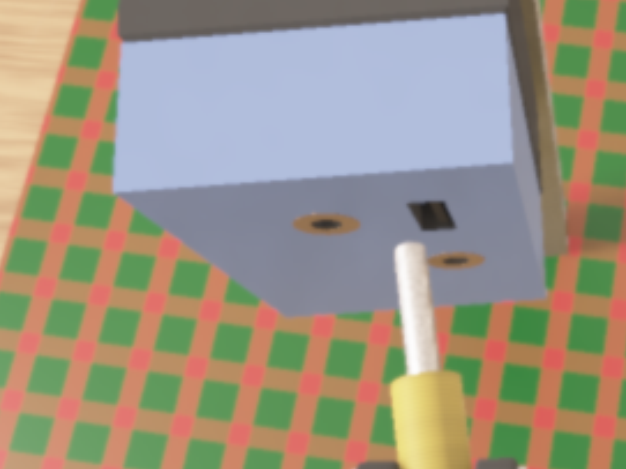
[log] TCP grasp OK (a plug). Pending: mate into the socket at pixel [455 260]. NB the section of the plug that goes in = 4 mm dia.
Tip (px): (409, 245)
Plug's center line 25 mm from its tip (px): (432, 438)
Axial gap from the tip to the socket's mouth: 8.6 mm
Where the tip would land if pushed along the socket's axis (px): (408, 182)
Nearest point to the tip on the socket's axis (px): (457, 311)
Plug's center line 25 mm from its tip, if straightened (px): (414, 444)
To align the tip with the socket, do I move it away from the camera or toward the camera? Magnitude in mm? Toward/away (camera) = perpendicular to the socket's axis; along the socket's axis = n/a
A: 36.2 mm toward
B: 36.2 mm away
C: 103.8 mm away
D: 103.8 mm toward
B
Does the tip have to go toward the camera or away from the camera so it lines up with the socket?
Away
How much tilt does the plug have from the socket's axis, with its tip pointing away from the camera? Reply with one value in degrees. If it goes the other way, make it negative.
7
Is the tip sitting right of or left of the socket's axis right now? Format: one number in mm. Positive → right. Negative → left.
-6.5
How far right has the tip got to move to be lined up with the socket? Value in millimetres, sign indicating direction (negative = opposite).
6.5
